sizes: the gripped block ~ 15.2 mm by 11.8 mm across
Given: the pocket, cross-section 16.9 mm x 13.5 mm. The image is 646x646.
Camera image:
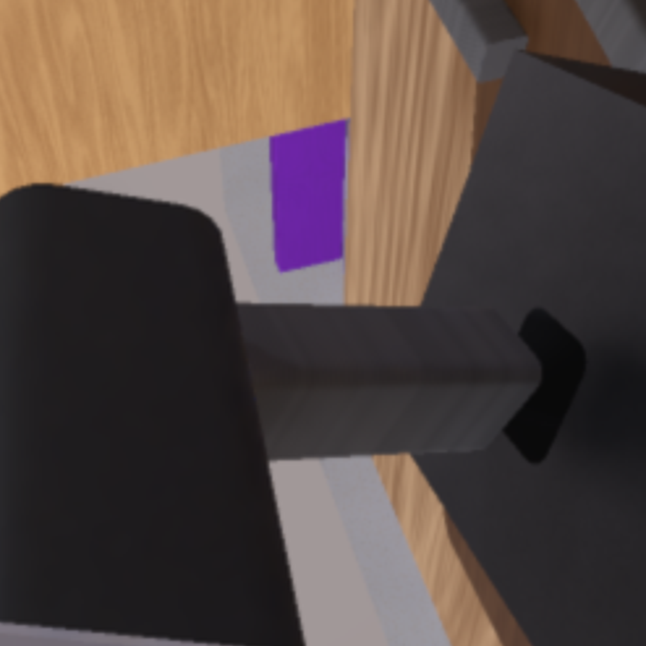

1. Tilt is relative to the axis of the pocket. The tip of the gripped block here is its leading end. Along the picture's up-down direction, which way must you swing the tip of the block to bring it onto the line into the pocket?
Downward

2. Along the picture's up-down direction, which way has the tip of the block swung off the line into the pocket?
Upward

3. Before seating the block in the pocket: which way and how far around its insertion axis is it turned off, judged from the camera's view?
clockwise 15°

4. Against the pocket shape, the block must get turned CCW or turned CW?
CCW

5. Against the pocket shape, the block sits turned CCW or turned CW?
CW

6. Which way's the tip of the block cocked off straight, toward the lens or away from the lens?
Away

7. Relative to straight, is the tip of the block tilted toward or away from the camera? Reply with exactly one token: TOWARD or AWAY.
AWAY

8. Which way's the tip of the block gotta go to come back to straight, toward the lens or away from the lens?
Toward
